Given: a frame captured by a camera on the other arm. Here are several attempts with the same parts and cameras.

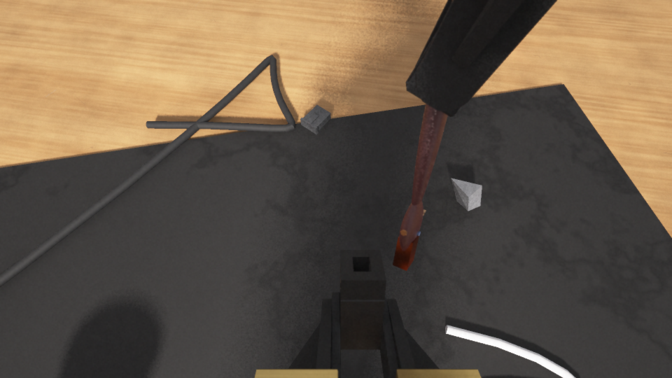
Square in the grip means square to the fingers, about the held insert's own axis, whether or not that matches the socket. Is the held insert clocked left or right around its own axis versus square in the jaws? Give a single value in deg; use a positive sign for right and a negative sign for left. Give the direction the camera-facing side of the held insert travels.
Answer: -20

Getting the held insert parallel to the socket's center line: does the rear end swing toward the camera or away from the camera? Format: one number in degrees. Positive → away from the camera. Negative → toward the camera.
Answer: -2

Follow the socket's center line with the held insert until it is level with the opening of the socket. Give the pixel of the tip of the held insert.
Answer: (402, 264)

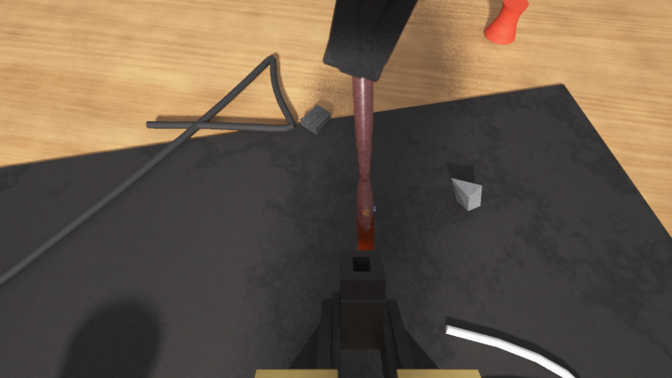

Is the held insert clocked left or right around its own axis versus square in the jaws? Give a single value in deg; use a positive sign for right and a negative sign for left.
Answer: 0

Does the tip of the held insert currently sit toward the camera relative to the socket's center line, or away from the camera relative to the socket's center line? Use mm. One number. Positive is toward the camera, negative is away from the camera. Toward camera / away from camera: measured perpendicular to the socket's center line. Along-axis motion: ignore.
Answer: 1

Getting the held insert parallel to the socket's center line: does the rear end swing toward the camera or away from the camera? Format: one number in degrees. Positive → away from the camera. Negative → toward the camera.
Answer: -1

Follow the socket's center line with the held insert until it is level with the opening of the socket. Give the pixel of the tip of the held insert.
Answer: (364, 266)

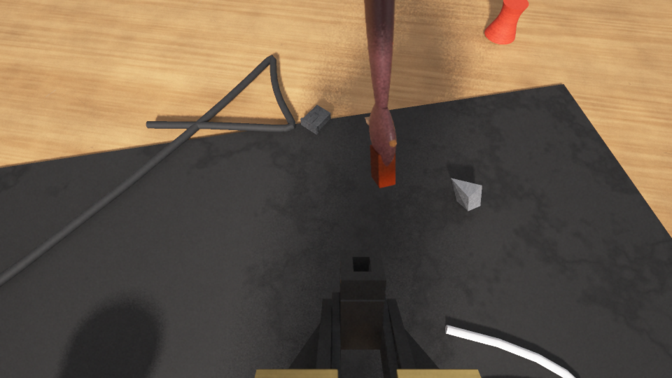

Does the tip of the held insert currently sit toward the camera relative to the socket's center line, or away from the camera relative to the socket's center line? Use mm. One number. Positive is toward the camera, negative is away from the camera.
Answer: -1

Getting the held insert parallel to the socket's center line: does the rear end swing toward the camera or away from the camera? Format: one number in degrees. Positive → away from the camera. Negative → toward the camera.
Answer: 9

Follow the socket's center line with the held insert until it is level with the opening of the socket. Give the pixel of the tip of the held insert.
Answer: (377, 263)

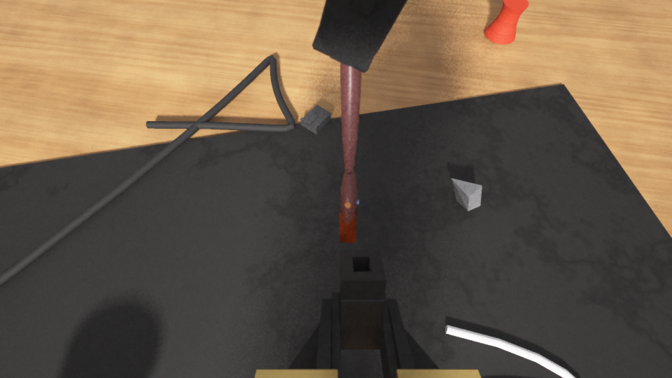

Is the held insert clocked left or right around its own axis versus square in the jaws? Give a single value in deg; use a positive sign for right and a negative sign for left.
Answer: -4

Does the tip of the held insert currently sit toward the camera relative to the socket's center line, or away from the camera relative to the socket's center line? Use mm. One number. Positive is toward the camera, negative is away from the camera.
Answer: 1

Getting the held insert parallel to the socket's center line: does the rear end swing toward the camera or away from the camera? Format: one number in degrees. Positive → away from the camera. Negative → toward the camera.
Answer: 0

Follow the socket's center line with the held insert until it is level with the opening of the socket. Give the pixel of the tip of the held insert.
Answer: (347, 264)

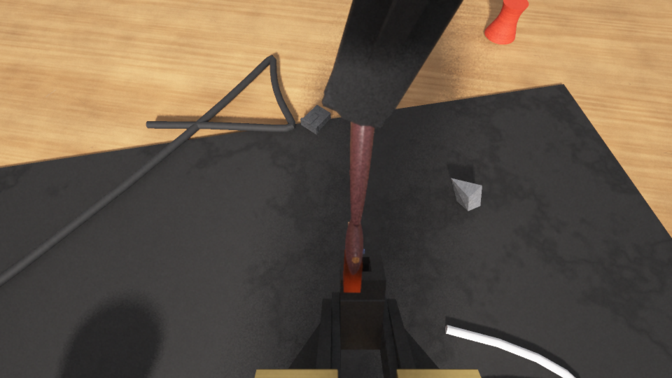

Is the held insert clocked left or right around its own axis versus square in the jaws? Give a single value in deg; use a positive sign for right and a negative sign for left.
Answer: 0

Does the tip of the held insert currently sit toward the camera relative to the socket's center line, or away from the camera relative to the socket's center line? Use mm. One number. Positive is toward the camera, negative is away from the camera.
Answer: 8

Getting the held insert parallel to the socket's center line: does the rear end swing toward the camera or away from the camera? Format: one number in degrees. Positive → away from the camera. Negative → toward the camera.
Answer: 1

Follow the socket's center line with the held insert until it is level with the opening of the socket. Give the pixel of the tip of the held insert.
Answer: (351, 285)

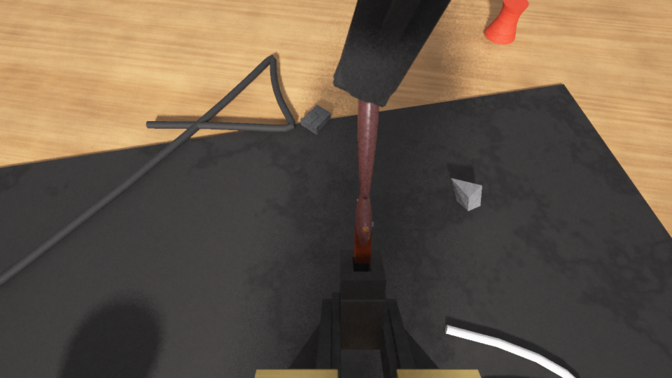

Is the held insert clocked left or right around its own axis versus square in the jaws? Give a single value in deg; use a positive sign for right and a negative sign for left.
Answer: 0

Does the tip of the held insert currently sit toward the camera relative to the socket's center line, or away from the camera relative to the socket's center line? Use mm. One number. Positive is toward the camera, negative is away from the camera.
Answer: 0

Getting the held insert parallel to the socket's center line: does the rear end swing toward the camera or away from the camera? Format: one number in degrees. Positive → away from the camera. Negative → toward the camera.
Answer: 0

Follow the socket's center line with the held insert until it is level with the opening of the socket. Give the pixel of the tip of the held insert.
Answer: (361, 263)

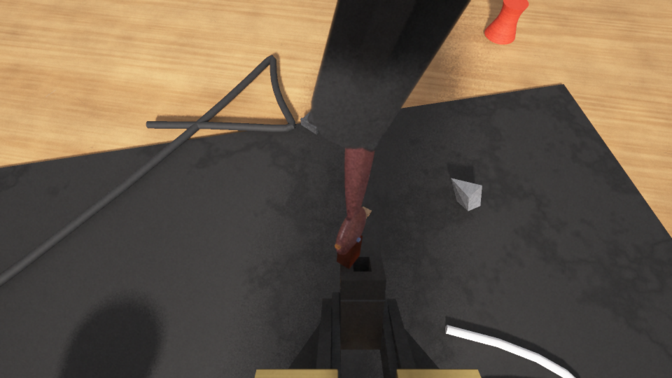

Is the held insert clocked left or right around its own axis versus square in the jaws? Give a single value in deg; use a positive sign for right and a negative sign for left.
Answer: -23

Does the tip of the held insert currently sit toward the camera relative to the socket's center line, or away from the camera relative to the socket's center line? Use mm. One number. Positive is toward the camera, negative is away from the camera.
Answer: 0

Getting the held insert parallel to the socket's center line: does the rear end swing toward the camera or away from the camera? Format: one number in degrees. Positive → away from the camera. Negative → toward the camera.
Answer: 19

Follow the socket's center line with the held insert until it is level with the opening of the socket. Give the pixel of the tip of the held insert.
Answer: (348, 262)

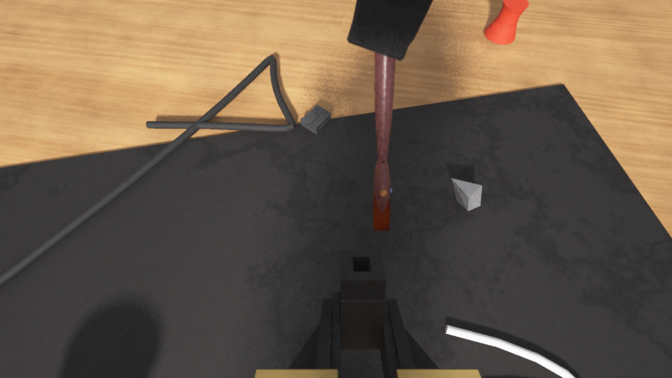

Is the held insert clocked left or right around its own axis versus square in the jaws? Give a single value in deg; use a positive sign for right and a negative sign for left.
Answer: -4

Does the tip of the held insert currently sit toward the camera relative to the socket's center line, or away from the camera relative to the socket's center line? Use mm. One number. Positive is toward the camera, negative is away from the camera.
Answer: -3

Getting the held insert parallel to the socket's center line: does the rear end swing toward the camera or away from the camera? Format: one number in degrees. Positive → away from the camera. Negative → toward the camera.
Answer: 1

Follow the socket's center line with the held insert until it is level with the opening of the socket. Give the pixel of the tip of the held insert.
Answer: (378, 257)
